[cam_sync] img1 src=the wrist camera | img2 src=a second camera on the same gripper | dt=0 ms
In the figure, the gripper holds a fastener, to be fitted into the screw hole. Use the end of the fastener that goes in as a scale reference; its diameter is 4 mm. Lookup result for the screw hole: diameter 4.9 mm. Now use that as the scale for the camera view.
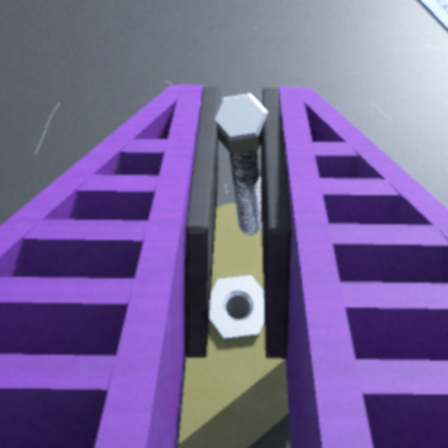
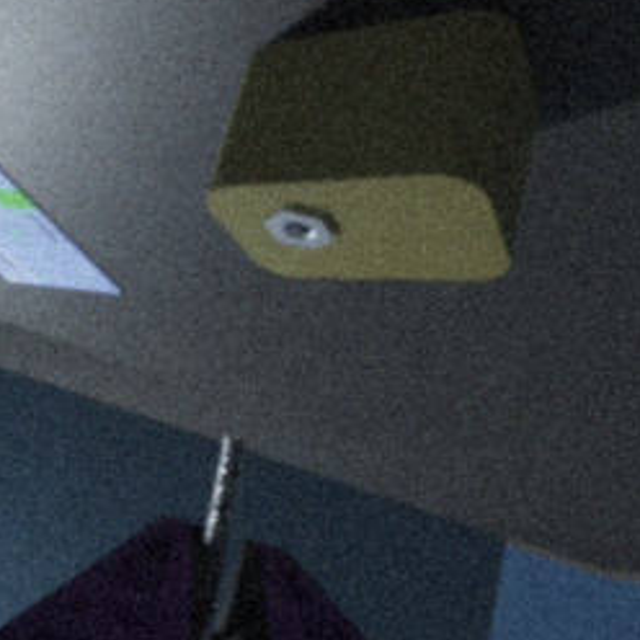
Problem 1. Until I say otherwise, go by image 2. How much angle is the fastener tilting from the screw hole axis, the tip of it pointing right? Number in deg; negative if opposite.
-4
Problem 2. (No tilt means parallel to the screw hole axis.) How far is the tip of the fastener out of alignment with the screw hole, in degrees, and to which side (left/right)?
4 degrees, left
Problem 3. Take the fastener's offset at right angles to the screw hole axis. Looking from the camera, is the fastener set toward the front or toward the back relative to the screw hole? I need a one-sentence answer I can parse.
It is set toward the front.
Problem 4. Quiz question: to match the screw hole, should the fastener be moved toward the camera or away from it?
Away from it
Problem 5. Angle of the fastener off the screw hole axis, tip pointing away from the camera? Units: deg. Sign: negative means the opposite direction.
7
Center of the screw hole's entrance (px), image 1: (238,305)
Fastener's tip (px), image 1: (250,223)
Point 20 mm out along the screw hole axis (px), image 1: (239,253)
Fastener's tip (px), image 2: (236,440)
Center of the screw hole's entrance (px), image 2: (298,231)
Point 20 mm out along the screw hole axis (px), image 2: (271,330)
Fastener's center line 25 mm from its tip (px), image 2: (206,597)
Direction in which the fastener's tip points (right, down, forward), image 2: [0.19, -0.91, 0.37]
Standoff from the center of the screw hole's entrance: 42.1 mm
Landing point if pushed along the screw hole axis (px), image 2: (298,210)
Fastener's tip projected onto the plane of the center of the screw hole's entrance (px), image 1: (246,342)
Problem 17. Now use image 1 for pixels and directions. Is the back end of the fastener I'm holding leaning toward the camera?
Yes.
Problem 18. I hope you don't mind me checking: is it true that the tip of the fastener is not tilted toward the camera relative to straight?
Yes
